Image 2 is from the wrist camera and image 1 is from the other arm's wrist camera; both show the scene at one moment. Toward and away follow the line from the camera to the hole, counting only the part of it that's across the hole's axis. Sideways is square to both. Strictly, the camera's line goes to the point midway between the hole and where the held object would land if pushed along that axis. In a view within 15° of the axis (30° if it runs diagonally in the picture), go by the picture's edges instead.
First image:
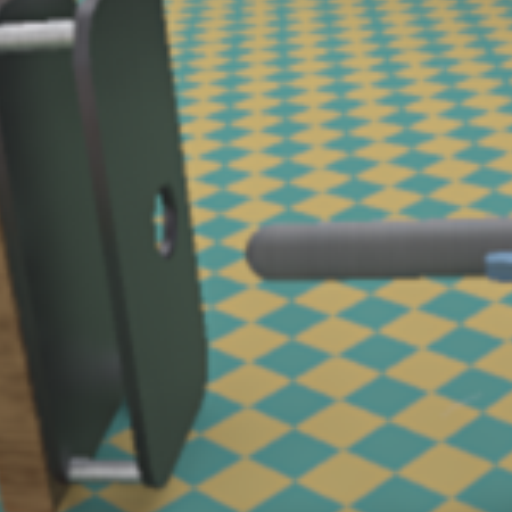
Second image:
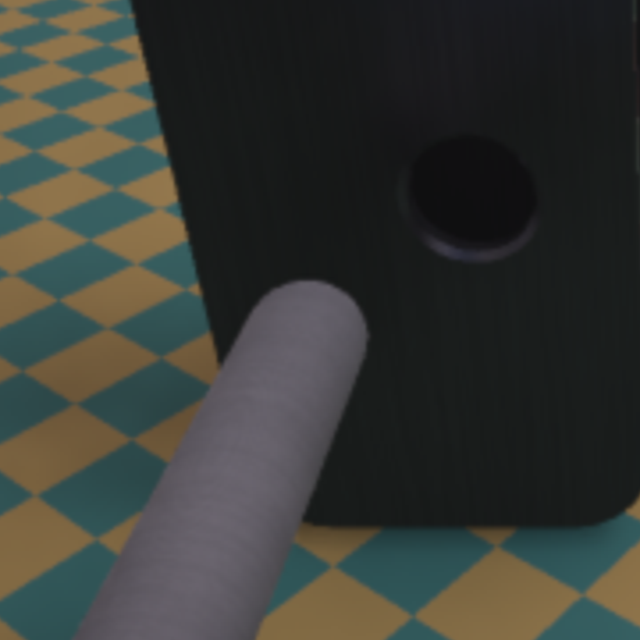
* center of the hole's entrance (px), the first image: (167, 220)
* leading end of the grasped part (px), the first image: (245, 253)
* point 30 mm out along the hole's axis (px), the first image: (301, 217)
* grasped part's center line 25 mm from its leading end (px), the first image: (365, 250)
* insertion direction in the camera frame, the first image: [-0.95, 0.01, 0.31]
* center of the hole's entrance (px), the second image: (470, 199)
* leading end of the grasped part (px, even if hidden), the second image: (321, 308)
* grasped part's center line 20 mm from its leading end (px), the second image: (267, 424)
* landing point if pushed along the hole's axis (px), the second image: (366, 217)
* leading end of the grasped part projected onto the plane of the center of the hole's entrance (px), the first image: (153, 254)
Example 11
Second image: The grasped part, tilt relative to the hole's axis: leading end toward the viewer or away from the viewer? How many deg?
0.9° away
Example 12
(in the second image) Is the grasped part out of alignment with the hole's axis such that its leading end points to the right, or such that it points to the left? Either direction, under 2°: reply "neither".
neither
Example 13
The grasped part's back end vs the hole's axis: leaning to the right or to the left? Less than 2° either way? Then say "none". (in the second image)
none
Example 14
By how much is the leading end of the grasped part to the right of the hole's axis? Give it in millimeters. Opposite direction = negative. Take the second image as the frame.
-10.4
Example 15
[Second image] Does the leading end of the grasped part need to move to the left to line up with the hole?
no
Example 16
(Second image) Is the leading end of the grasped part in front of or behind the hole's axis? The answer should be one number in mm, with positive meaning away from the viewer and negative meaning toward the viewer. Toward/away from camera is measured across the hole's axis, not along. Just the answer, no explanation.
7.9
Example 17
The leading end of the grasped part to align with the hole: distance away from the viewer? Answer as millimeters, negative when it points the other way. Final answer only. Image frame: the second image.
-7.9
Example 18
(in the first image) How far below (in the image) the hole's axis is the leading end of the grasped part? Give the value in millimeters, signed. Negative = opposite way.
7.4
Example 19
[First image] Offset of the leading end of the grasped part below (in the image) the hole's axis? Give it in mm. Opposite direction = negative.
7.4
